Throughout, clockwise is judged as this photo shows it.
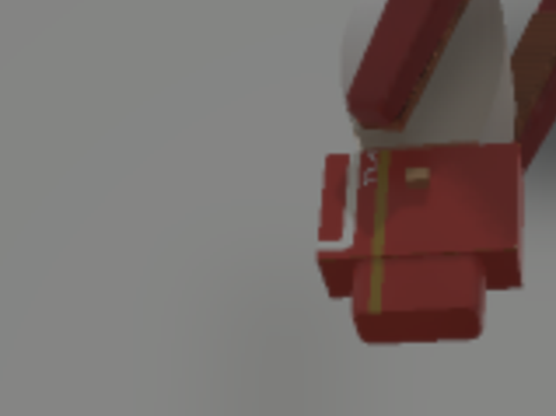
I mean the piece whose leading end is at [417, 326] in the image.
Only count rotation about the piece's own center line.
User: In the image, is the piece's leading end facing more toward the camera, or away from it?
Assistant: Toward
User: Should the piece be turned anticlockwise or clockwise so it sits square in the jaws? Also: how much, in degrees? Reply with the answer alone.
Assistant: Anticlockwise, 23°
